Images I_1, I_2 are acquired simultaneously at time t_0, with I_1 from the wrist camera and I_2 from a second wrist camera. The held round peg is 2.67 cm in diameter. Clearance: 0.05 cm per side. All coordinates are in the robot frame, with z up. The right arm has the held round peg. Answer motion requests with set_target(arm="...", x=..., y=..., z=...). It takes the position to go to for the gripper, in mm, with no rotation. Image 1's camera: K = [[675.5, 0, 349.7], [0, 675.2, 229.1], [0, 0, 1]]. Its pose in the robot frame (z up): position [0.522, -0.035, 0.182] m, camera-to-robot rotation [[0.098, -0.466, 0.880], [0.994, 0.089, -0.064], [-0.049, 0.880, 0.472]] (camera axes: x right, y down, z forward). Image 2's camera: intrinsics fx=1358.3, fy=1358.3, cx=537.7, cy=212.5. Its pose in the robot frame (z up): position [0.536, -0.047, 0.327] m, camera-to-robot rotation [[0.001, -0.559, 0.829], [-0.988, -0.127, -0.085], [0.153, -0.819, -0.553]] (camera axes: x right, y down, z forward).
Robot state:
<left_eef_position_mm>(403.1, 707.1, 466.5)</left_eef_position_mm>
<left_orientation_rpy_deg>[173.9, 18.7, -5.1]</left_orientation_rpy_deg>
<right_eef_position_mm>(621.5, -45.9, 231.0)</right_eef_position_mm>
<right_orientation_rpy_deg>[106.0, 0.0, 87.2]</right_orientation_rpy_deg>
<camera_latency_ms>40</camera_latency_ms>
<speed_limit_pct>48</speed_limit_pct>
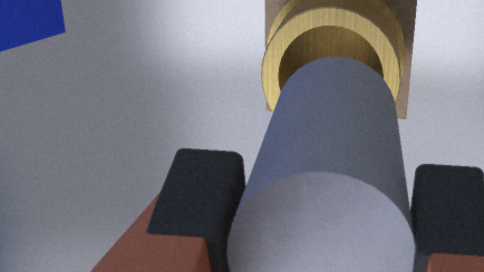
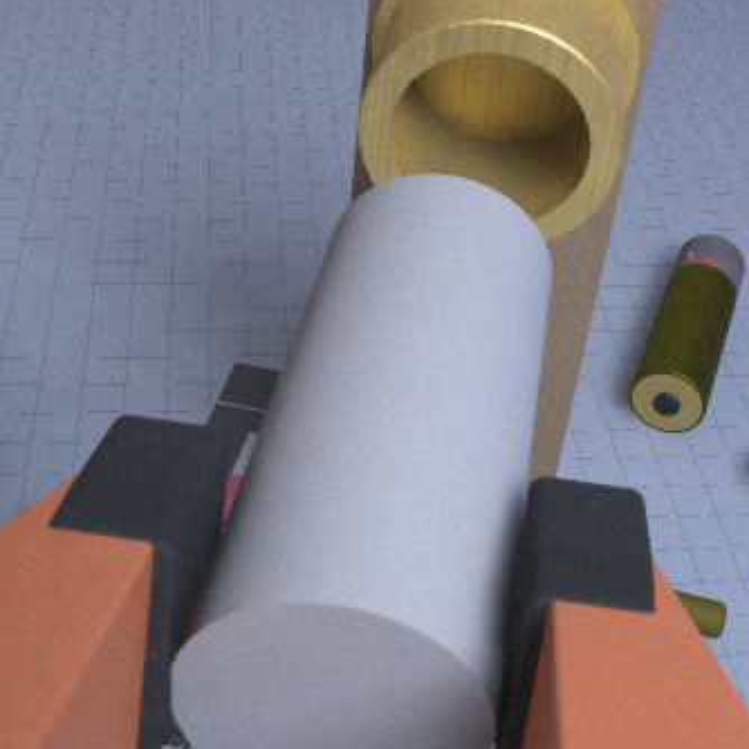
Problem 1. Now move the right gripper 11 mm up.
set_target(arm="right", x=621.5, y=-45.9, z=242.0)
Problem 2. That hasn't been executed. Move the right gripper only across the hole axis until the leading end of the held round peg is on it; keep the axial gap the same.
set_target(arm="right", x=621.3, y=-49.0, z=231.2)
